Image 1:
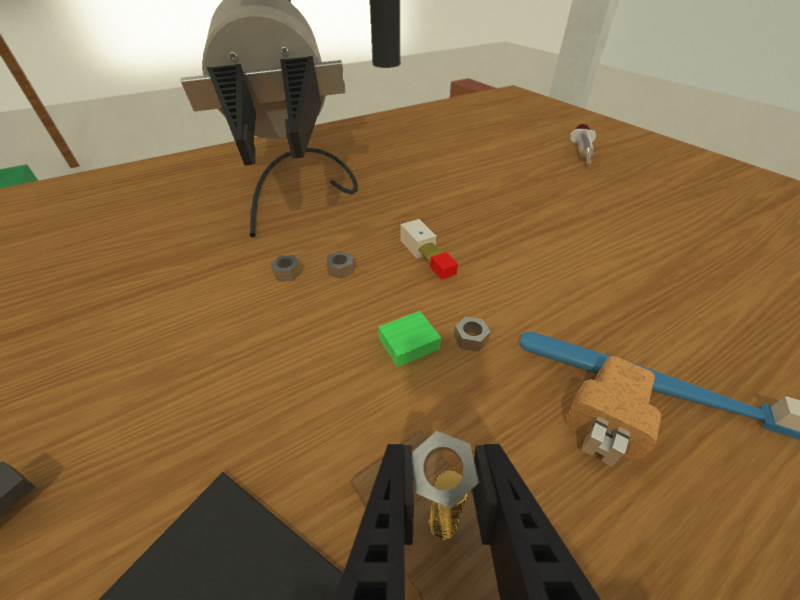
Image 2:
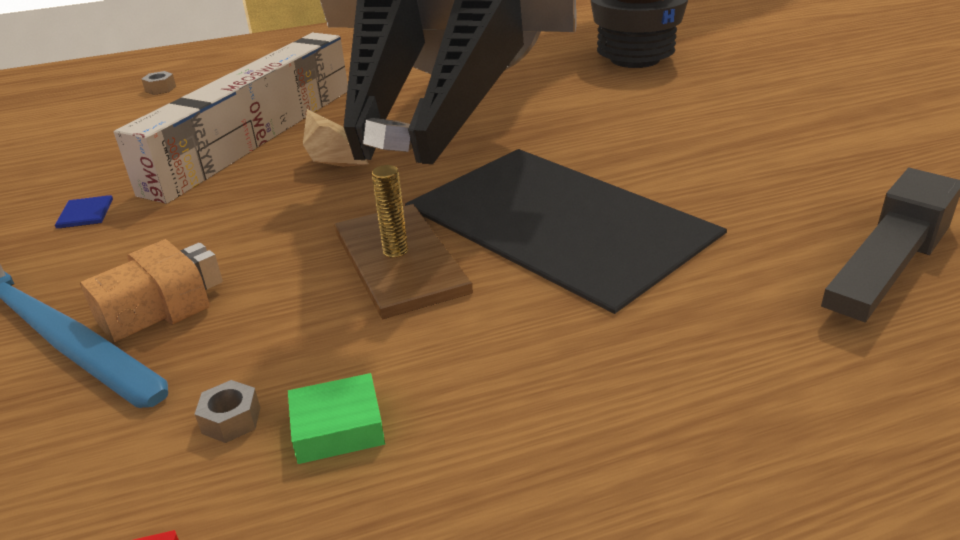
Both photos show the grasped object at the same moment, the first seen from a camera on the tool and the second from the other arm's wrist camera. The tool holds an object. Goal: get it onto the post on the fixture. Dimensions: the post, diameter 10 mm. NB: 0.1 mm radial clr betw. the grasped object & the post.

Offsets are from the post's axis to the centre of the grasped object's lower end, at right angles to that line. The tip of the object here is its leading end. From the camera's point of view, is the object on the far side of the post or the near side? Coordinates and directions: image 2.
The near side

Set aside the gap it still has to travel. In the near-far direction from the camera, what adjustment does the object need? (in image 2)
Move it farther from the camera.

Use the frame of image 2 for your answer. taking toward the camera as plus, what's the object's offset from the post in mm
+1.9 mm

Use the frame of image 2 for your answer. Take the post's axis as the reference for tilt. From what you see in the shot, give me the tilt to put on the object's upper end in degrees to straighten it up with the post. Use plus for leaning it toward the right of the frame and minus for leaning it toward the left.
-14.5°

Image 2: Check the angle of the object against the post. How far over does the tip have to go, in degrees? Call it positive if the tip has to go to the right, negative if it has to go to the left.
+14.5°

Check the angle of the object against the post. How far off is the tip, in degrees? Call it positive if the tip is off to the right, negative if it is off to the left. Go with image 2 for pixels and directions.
-14.5°

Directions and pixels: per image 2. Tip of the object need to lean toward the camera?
No

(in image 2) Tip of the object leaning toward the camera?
Yes

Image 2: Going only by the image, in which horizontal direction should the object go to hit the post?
Leftward

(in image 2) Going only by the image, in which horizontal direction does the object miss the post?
Rightward

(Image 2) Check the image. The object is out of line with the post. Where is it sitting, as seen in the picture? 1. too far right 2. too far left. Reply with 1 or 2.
1
